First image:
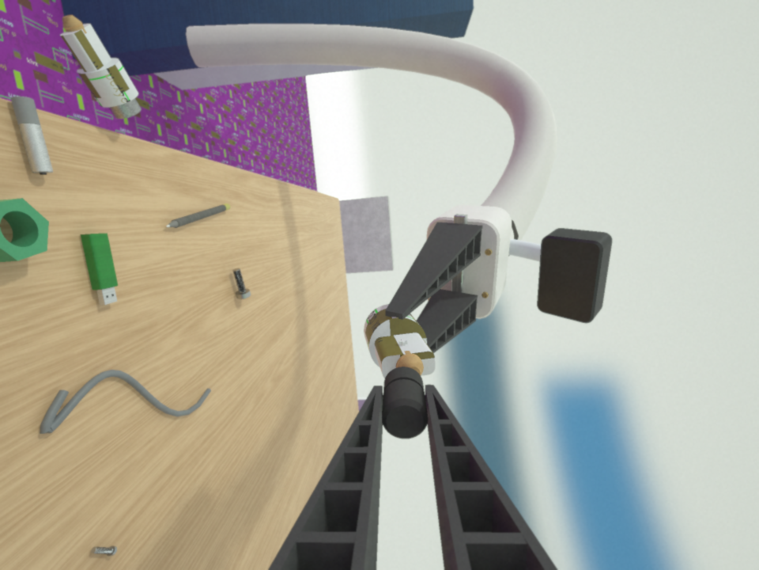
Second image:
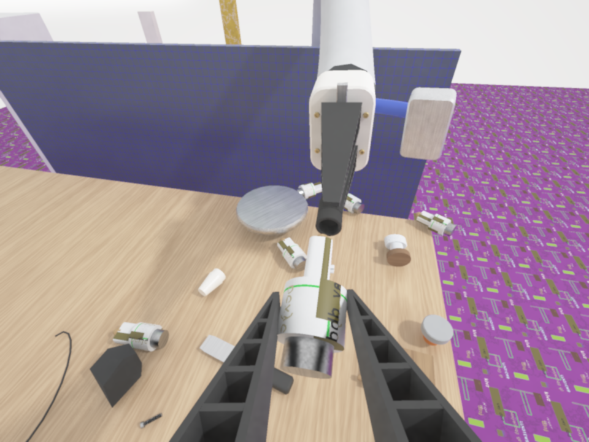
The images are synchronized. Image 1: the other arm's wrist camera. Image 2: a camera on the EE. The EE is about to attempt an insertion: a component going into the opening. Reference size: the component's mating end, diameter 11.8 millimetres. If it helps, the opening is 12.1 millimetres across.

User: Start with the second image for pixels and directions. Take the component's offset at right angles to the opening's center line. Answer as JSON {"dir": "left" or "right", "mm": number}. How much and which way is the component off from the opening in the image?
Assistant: {"dir": "left", "mm": 2.5}
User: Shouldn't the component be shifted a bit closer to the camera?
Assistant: No
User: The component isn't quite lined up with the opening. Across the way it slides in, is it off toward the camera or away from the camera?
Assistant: toward
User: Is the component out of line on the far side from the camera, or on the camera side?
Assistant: On the camera side, 4.0 mm.
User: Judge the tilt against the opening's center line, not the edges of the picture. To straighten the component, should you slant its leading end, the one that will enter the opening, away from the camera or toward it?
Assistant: away
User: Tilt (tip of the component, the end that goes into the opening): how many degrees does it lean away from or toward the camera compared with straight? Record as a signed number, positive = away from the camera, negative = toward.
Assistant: -11°
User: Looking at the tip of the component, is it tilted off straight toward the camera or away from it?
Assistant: Toward
